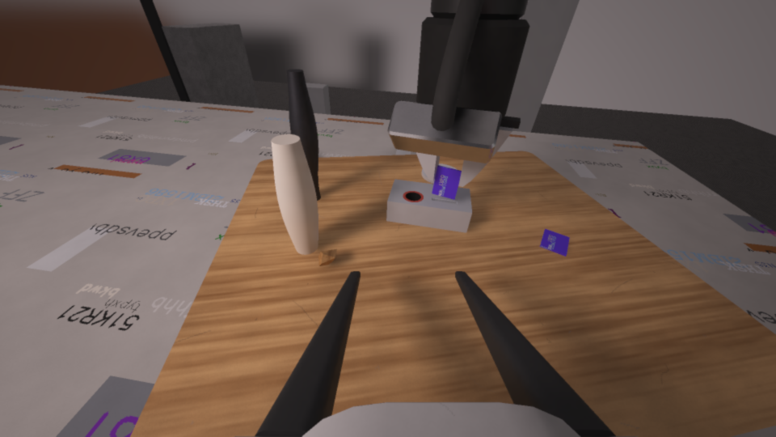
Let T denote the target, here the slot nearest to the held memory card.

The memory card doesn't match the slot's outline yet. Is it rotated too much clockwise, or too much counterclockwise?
It's rotated too much clockwise.

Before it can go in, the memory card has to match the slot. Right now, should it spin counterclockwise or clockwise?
counterclockwise

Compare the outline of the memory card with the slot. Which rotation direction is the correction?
Counterclockwise

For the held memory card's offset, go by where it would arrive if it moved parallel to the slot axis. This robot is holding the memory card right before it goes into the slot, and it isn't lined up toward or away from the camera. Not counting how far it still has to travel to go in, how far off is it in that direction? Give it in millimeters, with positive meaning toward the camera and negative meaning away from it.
+4 mm

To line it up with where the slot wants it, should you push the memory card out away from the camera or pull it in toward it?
Push out

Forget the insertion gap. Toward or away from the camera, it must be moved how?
Away from the camera

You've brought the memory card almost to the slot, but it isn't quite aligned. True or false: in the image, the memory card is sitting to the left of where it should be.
True

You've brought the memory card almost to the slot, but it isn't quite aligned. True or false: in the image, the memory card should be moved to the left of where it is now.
False

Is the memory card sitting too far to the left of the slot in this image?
Yes
